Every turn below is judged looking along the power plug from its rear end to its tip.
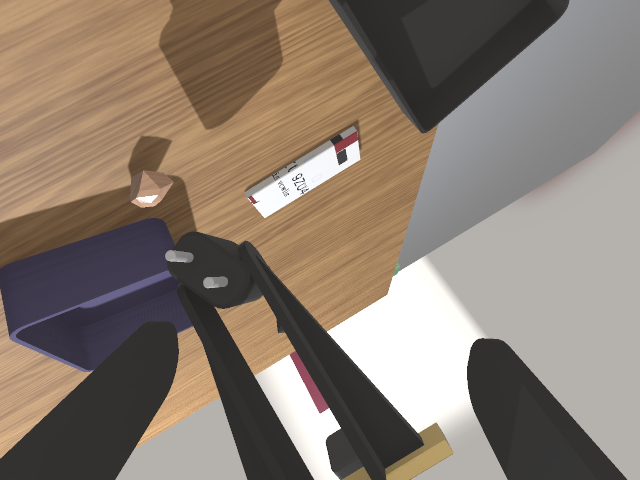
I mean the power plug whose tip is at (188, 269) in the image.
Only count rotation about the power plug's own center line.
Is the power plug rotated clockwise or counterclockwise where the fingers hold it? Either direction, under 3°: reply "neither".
Clockwise
